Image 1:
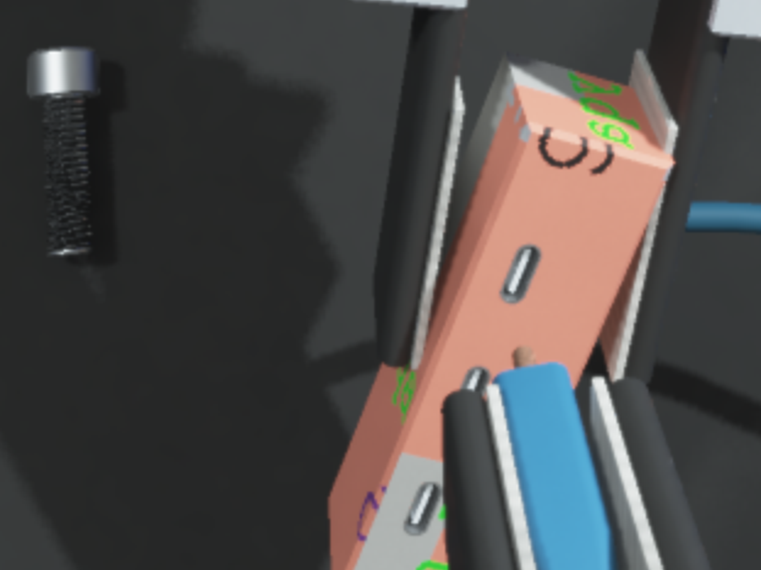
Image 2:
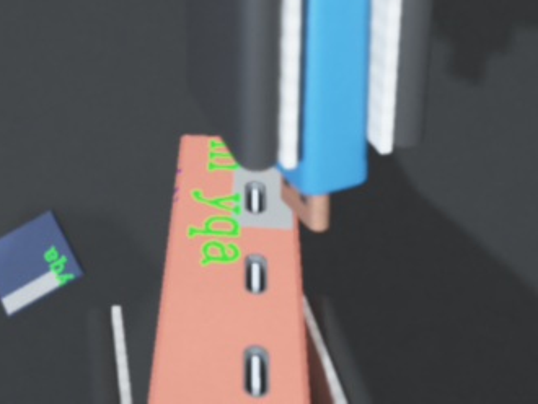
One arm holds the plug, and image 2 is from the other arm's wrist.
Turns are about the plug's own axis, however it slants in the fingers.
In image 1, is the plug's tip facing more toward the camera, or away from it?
Away
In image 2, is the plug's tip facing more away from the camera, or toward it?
Away
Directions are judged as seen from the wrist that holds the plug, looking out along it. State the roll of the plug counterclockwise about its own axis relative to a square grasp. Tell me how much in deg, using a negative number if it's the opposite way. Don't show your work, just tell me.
8
